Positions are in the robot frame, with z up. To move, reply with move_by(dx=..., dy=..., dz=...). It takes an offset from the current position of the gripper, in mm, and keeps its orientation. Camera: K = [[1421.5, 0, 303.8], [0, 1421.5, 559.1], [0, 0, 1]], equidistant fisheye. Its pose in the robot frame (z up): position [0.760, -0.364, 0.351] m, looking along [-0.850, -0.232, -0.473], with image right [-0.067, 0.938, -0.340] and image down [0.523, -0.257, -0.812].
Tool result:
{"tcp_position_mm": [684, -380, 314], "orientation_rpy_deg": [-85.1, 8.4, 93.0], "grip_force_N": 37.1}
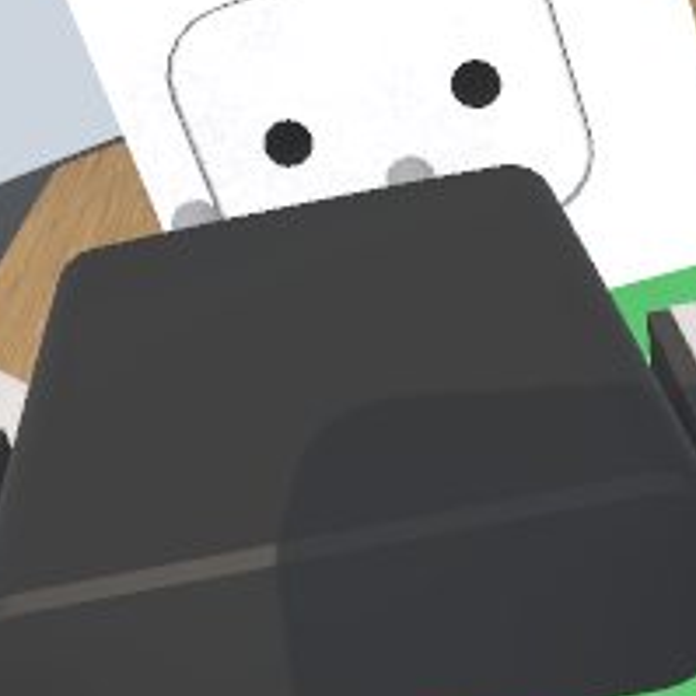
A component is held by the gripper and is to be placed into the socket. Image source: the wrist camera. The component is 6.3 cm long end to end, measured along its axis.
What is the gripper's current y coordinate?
-380
